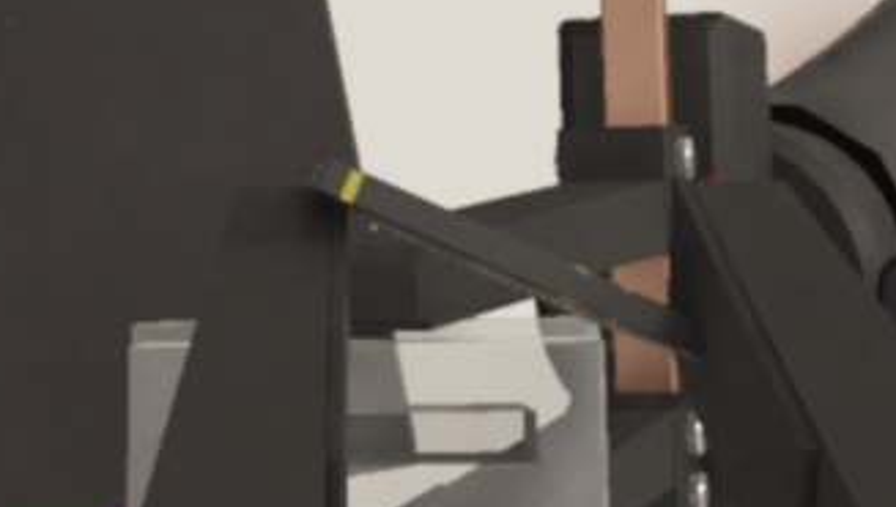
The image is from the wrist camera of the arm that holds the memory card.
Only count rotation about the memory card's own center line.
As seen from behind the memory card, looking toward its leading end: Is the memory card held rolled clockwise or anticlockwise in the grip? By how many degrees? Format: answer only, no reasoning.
Clockwise, 24 deg
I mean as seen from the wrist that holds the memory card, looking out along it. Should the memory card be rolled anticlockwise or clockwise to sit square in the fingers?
Anticlockwise
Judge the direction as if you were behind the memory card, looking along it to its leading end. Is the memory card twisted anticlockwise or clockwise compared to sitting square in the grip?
Clockwise
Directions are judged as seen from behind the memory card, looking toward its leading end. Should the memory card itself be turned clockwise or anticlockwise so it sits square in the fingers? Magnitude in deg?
Anticlockwise, 24 deg
